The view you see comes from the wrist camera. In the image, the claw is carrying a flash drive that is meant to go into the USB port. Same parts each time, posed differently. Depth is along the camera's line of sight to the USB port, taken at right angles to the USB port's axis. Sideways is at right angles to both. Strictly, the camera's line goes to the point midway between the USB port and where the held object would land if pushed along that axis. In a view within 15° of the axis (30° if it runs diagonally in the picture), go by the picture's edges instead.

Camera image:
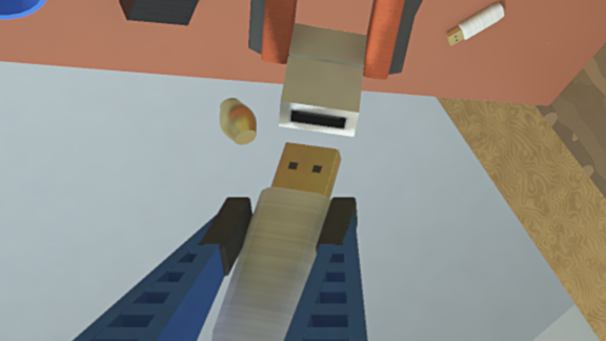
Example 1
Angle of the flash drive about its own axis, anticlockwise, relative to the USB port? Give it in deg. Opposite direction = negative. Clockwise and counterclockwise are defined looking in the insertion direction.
14.4
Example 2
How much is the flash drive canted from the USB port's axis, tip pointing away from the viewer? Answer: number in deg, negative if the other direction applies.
-4.5
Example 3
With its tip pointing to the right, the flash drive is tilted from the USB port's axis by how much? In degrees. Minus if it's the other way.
8.2
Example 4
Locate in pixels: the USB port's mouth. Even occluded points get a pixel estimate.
(318, 119)
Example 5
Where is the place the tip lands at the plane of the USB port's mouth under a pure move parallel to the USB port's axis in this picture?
(318, 119)

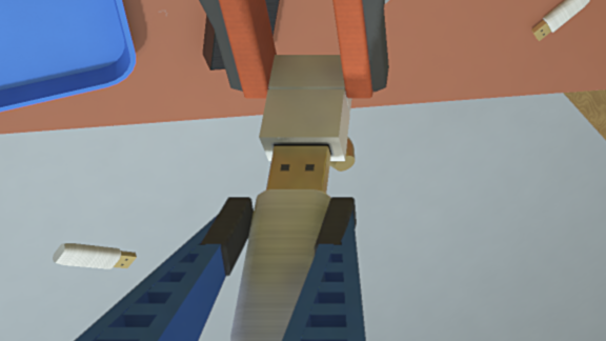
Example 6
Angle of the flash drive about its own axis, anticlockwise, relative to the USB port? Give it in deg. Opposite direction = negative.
0.0
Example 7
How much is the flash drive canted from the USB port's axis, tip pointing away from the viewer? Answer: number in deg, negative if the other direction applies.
0.0
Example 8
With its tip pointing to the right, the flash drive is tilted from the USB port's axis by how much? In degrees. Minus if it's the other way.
0.0
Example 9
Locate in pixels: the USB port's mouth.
(302, 149)
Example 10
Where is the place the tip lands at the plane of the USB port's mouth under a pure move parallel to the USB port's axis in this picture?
(302, 149)

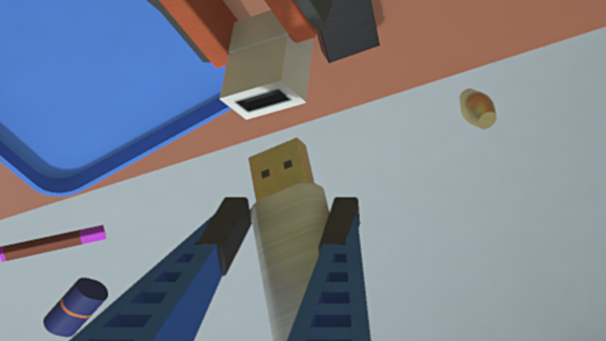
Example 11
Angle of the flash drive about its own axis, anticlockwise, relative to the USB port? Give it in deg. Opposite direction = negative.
-7.9
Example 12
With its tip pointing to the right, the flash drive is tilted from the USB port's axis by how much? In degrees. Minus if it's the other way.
-15.9
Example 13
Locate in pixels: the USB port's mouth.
(263, 100)
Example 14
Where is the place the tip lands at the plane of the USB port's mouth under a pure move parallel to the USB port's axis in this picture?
(285, 93)

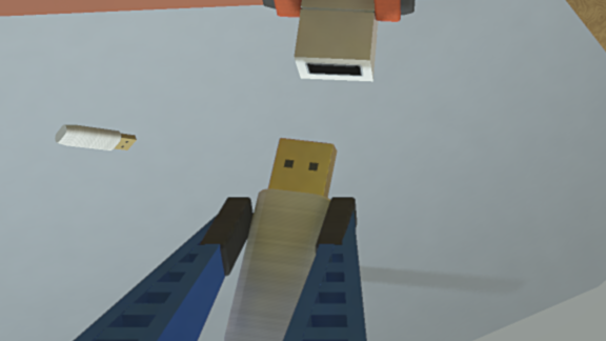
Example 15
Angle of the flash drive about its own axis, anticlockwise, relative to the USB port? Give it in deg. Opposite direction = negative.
2.7
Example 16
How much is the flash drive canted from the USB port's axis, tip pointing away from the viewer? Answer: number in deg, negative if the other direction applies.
-5.0
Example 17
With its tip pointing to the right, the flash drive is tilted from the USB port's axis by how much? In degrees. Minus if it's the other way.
4.7
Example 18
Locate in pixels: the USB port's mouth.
(334, 69)
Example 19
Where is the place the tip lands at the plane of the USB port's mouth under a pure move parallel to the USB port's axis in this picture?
(319, 61)

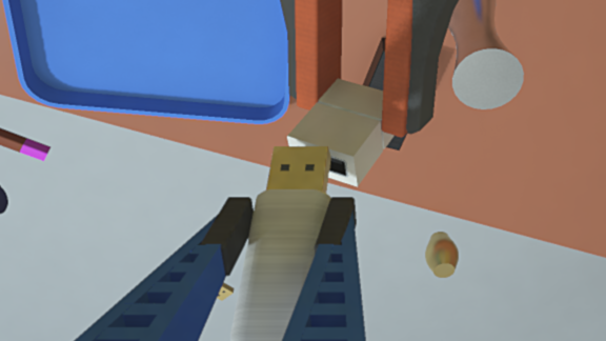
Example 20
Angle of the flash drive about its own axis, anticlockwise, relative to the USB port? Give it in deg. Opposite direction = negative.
-2.1
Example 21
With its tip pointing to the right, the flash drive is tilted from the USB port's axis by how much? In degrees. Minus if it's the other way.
-25.9
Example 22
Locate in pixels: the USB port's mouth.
(322, 161)
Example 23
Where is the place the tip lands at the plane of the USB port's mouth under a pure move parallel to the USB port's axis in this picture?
(312, 139)

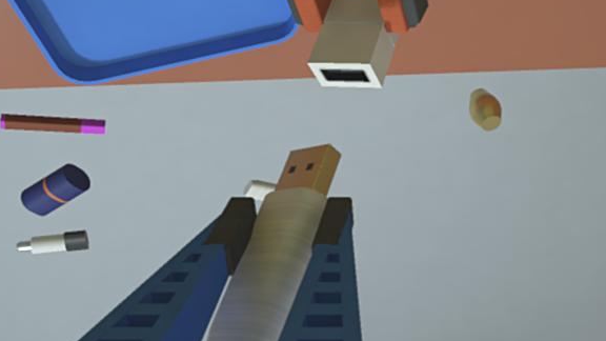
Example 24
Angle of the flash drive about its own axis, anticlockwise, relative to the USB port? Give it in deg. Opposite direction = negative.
18.8
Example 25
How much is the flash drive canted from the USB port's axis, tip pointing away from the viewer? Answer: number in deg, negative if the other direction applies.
2.3
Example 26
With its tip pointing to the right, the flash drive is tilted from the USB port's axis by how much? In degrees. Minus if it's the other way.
1.4
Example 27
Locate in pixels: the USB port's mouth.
(344, 75)
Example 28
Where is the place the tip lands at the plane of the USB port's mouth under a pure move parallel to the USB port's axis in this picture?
(352, 50)

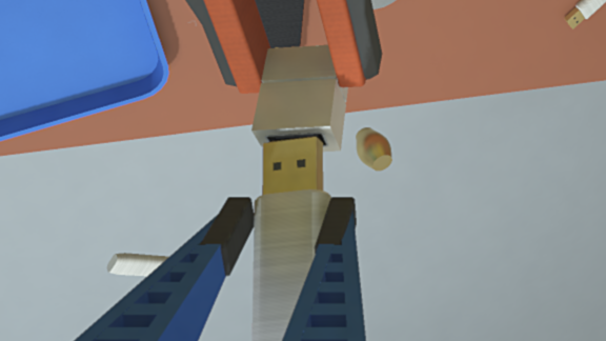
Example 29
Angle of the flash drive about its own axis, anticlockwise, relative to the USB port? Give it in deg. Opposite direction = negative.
2.6
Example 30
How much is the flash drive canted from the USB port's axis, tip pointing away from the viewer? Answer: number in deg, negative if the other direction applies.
-13.4
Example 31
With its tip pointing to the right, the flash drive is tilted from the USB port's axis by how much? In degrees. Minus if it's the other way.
-8.5
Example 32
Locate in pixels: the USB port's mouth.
(297, 141)
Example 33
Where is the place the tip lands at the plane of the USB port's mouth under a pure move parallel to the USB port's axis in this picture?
(294, 135)

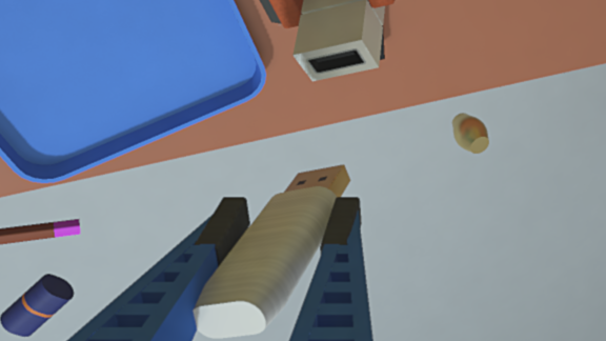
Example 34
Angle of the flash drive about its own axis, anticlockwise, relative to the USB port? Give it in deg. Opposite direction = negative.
1.3
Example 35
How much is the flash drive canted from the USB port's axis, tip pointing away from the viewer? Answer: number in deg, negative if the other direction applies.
24.5
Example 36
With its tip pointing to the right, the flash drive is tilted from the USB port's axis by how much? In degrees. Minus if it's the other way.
15.0
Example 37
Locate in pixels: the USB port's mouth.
(336, 61)
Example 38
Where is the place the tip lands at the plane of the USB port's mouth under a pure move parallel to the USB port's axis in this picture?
(335, 95)
